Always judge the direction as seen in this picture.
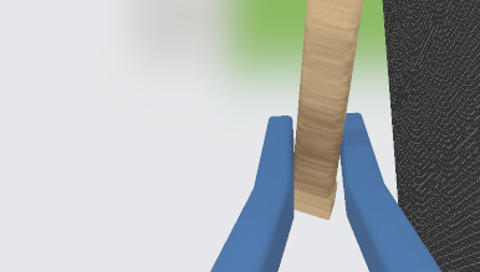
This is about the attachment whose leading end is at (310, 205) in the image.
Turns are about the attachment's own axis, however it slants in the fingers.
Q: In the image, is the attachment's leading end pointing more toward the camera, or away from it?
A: Away

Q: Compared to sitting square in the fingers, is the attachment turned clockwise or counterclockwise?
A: Clockwise

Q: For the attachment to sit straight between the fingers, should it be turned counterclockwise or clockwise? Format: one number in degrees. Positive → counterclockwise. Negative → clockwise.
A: +18
